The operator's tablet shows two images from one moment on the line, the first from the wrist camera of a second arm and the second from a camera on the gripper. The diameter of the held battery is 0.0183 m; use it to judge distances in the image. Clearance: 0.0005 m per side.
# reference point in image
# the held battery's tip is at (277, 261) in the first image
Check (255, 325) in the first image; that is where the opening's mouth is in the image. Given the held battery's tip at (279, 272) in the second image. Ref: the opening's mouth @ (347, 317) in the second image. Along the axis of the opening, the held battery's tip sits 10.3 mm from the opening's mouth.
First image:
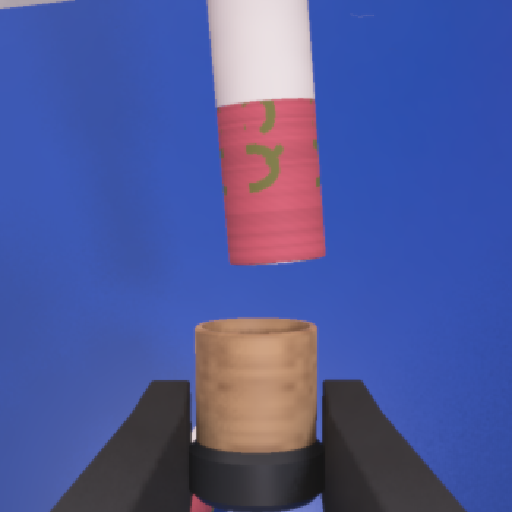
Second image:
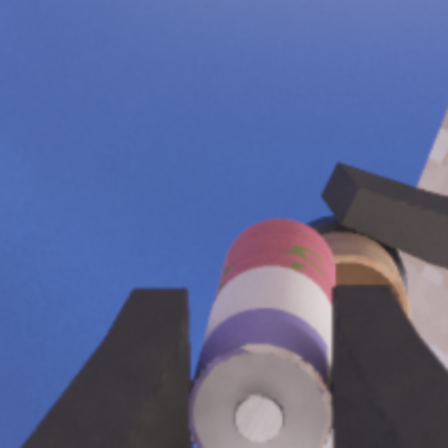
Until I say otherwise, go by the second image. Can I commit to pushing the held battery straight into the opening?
No. Tilt the held battery's back end 2.9° right and 3.5° toward the top of the picture, pivoting on its leading end. Shift the held battery 12 mm right and 10 mm toward the bottom of the picture. Then push it straight in.
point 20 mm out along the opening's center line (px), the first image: (255, 212)
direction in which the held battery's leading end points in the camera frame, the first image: [0.09, 0.98, 0.16]
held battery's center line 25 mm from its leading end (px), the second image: (273, 318)
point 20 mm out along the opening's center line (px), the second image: (354, 347)
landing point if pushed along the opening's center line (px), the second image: (279, 259)
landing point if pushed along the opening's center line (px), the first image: (277, 314)
